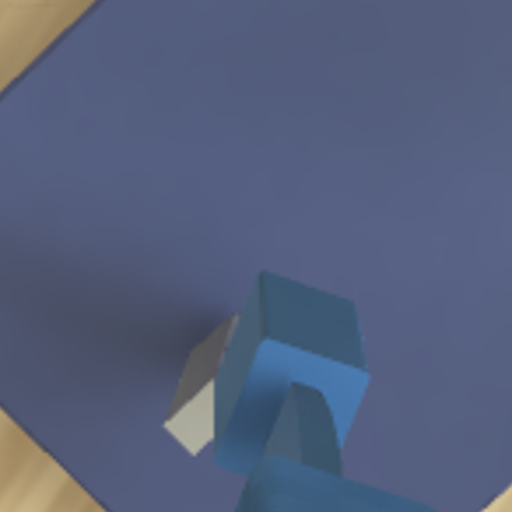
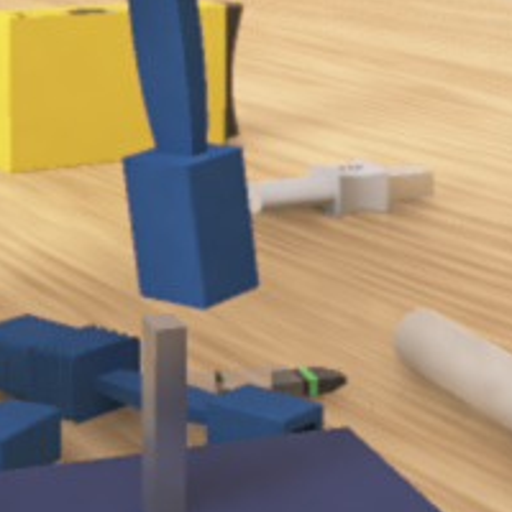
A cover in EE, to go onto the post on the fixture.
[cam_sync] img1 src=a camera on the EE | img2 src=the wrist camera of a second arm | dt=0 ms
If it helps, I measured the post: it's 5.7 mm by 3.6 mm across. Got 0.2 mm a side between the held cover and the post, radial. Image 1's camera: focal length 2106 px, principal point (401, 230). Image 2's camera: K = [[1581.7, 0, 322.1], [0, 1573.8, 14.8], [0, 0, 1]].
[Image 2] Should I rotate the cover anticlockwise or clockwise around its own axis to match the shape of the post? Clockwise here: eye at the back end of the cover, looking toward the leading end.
Clockwise

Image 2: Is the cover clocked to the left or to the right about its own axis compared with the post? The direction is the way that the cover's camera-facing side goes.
Right

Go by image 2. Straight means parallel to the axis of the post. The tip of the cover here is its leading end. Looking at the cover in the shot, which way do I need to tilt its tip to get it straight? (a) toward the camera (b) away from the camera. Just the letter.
a

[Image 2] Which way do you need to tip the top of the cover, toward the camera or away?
away

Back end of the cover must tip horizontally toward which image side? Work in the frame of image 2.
Right

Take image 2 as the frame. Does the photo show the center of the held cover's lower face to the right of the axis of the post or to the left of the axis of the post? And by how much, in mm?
3.9 mm right

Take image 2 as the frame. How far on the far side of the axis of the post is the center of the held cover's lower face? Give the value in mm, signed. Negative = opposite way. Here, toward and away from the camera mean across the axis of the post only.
-10.1

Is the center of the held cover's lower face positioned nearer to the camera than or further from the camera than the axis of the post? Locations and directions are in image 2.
Nearer
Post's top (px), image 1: (203, 417)
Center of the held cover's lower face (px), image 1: (285, 343)
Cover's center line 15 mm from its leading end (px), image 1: (291, 417)
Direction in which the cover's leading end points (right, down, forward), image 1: [-0.08, -0.30, 0.95]
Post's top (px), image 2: (164, 321)
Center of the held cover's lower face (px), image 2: (199, 292)
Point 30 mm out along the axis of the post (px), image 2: (164, 58)
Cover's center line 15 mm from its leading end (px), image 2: (182, 155)
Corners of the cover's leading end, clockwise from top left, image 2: (137, 297), (195, 273), (262, 286), (204, 311)
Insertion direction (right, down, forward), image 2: [-0.01, 0.99, 0.11]
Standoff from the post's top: 6.2 mm
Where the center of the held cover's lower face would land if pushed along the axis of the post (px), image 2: (199, 348)
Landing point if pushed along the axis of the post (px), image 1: (289, 324)

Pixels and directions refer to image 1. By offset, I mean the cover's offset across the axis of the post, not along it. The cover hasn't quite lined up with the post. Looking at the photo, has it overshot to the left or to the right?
It has overshot to the right.

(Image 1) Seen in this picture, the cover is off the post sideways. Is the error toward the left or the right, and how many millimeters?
Toward the right, 4.9 mm
